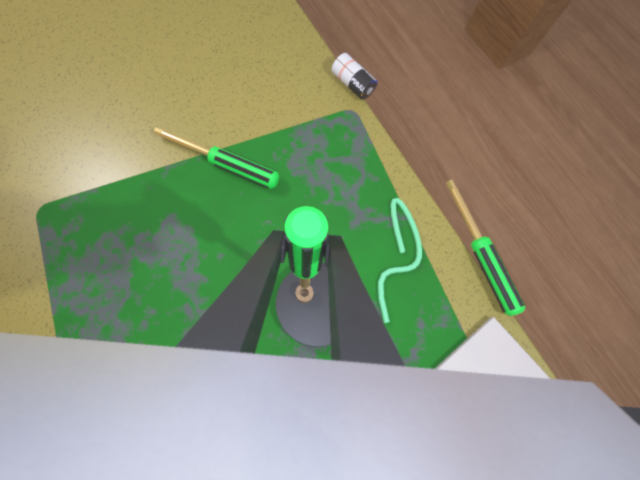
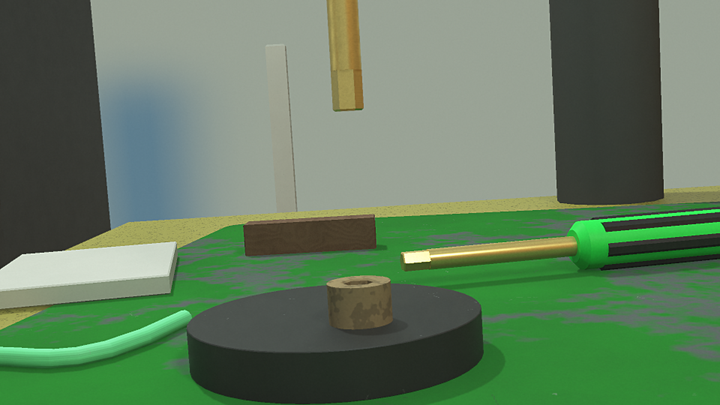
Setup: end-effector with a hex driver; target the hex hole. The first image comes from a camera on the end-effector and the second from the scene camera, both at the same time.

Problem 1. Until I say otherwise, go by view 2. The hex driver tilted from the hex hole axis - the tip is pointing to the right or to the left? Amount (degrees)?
0°
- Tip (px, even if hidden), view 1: (304, 284)
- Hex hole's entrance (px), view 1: (304, 292)
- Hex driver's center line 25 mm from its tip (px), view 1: (304, 278)
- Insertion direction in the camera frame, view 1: [-0.02, 0.30, 0.95]
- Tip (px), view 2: (348, 110)
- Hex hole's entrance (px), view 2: (358, 281)
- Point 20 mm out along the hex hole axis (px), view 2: (353, 203)
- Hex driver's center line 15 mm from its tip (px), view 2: (344, 50)
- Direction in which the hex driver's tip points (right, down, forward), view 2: [0.06, 0.99, 0.09]
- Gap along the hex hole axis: 43 mm
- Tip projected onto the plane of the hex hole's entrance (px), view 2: (359, 281)
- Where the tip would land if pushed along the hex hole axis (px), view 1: (304, 292)
